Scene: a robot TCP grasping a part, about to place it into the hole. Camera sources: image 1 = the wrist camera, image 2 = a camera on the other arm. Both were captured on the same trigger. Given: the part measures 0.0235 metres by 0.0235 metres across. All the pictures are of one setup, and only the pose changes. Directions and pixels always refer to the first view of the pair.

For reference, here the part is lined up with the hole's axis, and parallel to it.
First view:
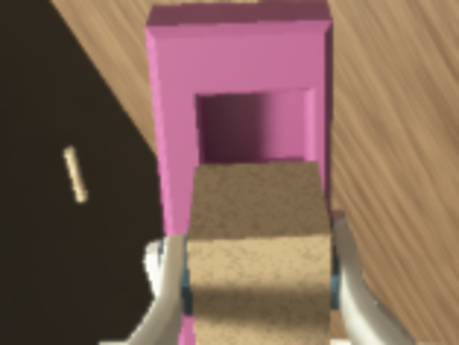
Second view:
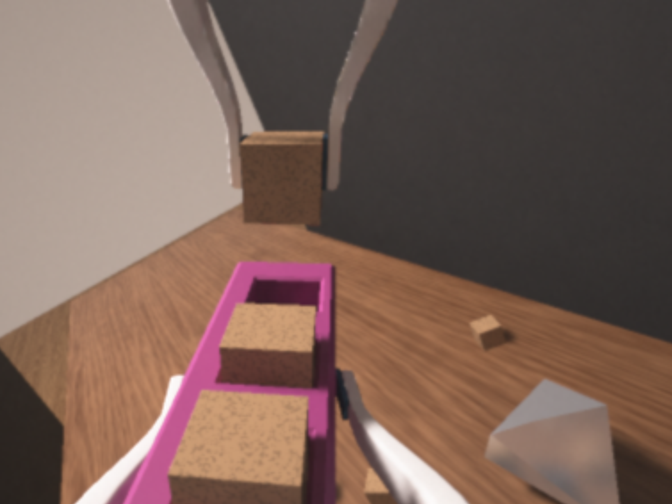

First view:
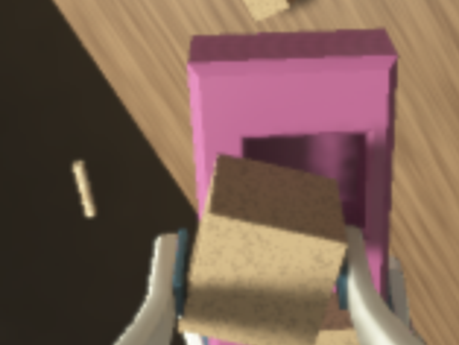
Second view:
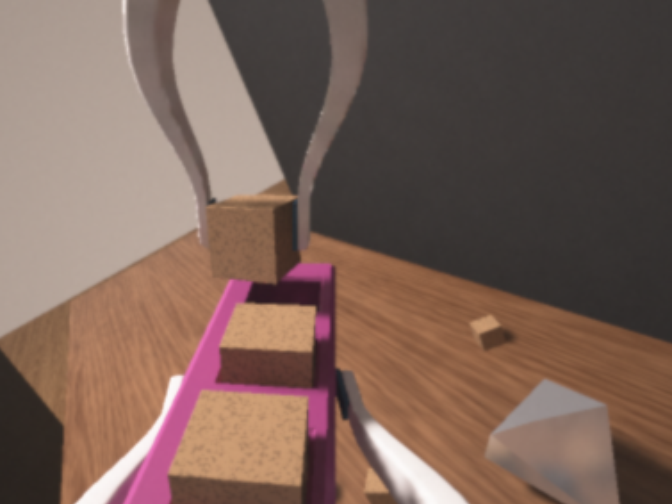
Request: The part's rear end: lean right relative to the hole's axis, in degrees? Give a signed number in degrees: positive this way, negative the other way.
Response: -2
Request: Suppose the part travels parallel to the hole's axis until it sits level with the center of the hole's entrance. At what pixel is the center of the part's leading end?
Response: (261, 194)
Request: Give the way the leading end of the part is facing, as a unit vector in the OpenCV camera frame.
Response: [0.00, -0.34, 0.94]

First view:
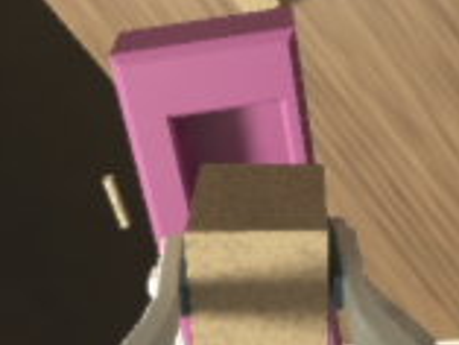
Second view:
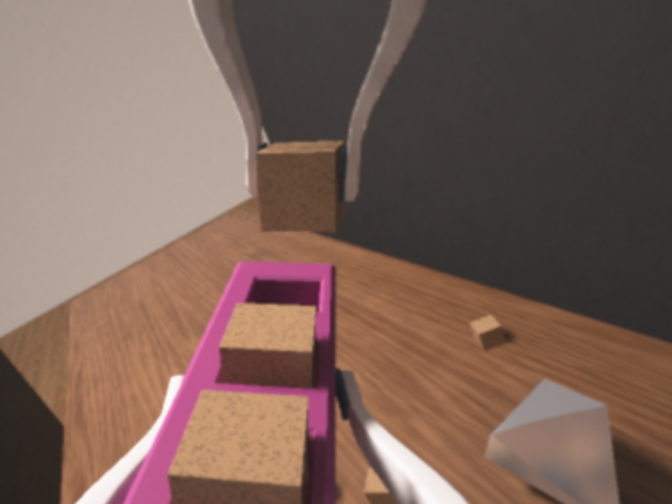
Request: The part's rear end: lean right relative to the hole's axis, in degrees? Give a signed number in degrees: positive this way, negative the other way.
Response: -3
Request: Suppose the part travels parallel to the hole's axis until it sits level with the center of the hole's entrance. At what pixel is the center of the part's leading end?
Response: (262, 152)
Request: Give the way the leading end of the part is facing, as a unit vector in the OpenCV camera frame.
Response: [0.03, -0.38, 0.93]

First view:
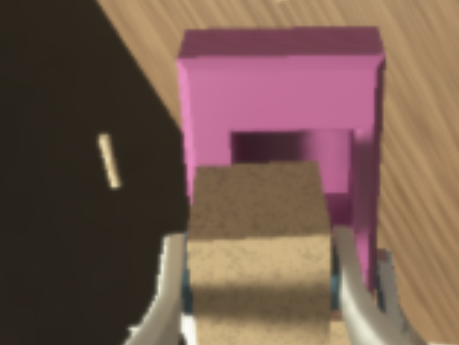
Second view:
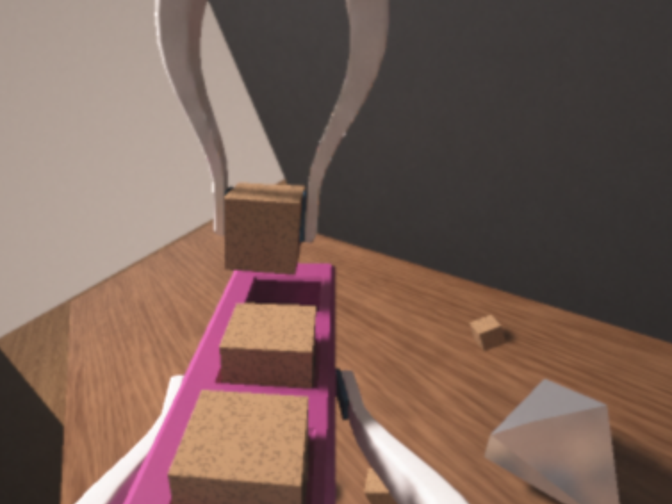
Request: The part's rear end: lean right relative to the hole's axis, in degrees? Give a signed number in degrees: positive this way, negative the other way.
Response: +3
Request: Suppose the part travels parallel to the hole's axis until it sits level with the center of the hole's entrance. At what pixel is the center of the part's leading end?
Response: (260, 181)
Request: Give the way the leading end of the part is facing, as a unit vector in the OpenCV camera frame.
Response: [-0.04, -0.42, 0.90]

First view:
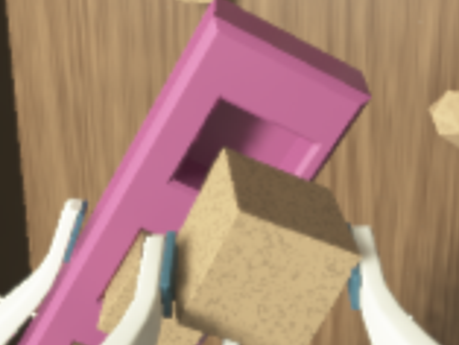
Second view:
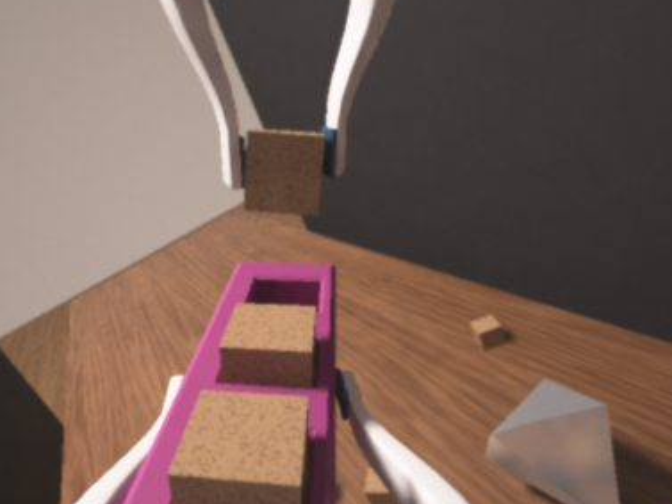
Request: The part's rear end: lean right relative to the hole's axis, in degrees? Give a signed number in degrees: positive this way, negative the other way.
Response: +7
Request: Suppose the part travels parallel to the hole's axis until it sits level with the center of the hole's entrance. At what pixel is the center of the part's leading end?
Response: (249, 143)
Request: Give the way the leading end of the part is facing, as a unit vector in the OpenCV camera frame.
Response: [-0.16, -0.36, 0.92]

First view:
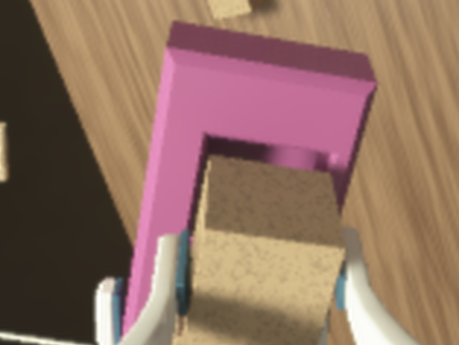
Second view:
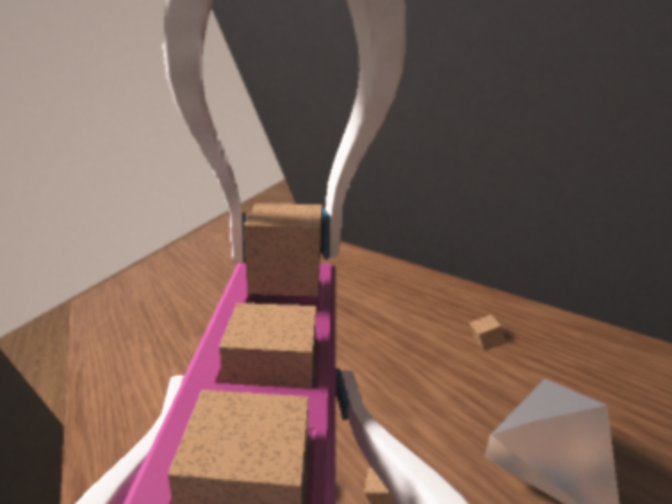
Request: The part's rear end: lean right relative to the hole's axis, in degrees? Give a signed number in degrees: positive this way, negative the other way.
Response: 0
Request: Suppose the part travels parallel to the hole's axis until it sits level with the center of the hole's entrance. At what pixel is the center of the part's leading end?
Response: (258, 201)
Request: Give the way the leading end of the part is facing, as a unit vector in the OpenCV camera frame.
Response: [-0.04, -0.42, 0.90]
